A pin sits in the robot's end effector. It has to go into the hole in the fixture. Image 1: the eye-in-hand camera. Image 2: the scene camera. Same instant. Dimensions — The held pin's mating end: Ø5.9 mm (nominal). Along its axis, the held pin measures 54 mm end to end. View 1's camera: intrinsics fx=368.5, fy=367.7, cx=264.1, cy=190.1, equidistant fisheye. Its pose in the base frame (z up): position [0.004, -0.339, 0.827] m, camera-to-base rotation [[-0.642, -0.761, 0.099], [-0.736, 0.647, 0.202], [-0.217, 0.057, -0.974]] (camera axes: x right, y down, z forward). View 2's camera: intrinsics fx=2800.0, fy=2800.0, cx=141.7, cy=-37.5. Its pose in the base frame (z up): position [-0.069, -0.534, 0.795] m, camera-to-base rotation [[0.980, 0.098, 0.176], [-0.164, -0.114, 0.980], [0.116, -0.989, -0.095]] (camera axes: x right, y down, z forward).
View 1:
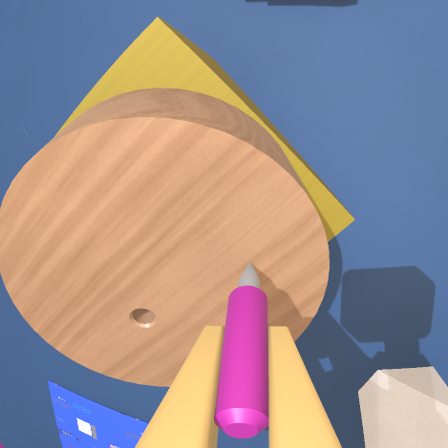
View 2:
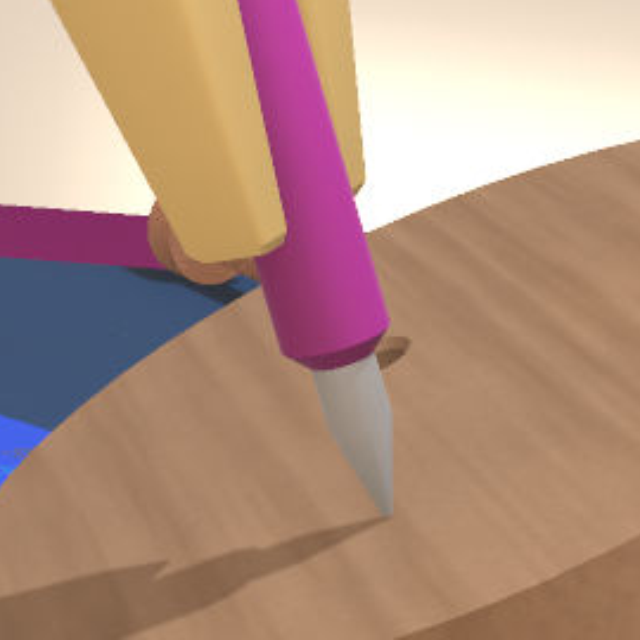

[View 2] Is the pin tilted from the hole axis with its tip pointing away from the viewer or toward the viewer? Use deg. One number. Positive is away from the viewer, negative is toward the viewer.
-5

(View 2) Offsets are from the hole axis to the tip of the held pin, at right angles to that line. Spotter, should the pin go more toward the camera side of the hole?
No

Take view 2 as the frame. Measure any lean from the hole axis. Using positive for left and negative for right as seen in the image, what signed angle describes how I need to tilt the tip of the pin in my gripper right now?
-8°

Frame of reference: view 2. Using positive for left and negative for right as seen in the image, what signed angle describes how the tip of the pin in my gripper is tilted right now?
8°
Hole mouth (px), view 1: (143, 318)
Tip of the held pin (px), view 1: (250, 264)
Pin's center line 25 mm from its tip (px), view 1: (246, 323)
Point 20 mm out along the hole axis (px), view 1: (137, 366)
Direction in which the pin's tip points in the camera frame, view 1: [0.00, -0.39, 0.92]
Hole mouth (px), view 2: (369, 358)
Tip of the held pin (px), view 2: (387, 514)
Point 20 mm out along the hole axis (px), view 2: (291, 187)
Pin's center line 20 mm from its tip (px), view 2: (325, 302)
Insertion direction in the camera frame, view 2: [0.41, 0.89, 0.17]
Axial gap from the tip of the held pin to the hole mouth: 0.2 mm
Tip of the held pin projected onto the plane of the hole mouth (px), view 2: (388, 517)
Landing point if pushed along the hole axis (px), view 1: (250, 263)

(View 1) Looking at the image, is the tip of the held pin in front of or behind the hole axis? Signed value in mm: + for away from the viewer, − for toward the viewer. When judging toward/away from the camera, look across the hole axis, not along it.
-23.9

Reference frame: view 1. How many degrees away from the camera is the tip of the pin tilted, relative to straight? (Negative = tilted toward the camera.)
3°
